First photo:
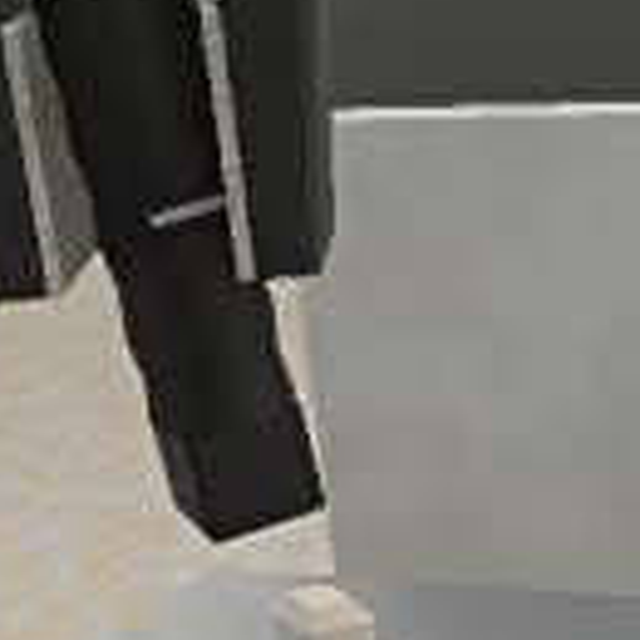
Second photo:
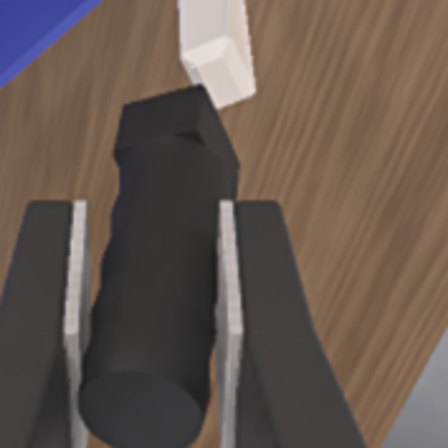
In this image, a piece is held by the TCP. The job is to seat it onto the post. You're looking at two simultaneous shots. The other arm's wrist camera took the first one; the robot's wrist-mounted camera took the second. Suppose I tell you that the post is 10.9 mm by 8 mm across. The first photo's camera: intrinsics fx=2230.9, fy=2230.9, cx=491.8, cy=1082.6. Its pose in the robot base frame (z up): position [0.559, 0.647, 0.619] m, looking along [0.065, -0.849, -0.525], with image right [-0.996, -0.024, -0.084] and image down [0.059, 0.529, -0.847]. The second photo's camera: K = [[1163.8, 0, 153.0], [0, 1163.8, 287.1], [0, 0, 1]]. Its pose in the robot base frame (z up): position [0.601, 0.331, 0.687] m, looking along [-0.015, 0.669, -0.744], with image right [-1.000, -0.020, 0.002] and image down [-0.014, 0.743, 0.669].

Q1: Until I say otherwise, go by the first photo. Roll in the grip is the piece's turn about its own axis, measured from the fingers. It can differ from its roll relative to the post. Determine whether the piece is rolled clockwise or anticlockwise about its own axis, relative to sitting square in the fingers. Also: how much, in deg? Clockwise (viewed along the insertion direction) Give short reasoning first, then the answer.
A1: Across its leading end, its midline runs from (193, 526) to (305, 488)
Square in the fingers, that would run from (191, 518) to (308, 495)
So it's rolled about 23° anticlockwise
Final answer: Anticlockwise, 23 degrees

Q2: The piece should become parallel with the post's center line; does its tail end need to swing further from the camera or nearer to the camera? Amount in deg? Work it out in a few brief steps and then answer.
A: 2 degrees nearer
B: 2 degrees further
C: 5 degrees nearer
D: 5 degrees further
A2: If it were straight, the piece would be seen about 73° from end-on
It's seen about 71° from end-on
Its tail end leans 73 - 71 = 2° nearer to the camera, so its leading end points further from the camera
Final answer: B

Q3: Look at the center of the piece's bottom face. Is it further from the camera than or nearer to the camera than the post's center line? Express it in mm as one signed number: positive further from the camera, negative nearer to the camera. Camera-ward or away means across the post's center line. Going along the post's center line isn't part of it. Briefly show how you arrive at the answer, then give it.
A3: The first photo: leading end at (249, 507), post at (318, 595)
The second photo: leading end at (182, 135), post at (219, 81)
Let g be the gap along the axis, d the offset away from the first photo's camera, and s the offset to the right in the first photo
s ≈ -5.8 mm
In the first photo it looks 9.5 mm out along the axis: 0.95 g + 0.33 d = 9.5
In the second photo it looks 6.9 mm out along the axis: 0.53 g - 0.85 d - 0.02 s = 6.9
Solving: g = 10.5 mm, d = -1.4 mm
Final answer: -1.4

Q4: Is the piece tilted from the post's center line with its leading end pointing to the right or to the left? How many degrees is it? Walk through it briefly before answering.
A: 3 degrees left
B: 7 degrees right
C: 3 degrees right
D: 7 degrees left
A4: Leading end at (249, 507)
30 mm back along its center line: (168, 206)
If it were straight, that would be at (205, 197)
The difference has a component of 37.3 px to the left
At about 10.59 px/mm, that's 37.3 / 10.59 = 3.5 mm
Its tail end leans asin(3.5 / 30) = 7° that way, so its leading end points to the right
Final answer: B

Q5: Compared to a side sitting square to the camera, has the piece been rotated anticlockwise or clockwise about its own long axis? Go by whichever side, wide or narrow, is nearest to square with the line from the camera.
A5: Anticlockwise

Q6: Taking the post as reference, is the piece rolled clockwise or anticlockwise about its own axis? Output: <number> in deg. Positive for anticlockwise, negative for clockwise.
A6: -2

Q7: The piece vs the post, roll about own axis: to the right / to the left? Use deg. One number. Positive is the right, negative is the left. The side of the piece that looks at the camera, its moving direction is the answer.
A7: -2
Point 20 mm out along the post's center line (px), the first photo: (293, 404)
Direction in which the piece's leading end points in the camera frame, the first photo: [0.19, 0.80, 0.56]
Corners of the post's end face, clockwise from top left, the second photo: (190, 65), (225, 51), (247, 96), (212, 110)
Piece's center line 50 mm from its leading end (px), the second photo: (140, 414)
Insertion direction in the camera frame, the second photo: [0.00, -0.67, 0.74]
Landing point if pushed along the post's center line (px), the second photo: (180, 93)
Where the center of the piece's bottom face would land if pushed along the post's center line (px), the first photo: (264, 607)

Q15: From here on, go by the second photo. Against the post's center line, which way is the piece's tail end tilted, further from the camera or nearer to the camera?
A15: Further

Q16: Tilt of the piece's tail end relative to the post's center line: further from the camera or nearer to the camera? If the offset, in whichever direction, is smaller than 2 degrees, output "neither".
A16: Further

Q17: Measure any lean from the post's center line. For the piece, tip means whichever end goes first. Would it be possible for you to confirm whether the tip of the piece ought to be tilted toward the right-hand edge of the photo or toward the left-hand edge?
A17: It ought to be tilted toward the left-hand edge.

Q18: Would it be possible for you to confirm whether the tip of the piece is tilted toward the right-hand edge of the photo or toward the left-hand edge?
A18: It is tilted toward the right-hand edge.

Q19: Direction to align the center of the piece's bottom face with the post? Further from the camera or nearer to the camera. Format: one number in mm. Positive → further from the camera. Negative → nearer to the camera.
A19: -1.7
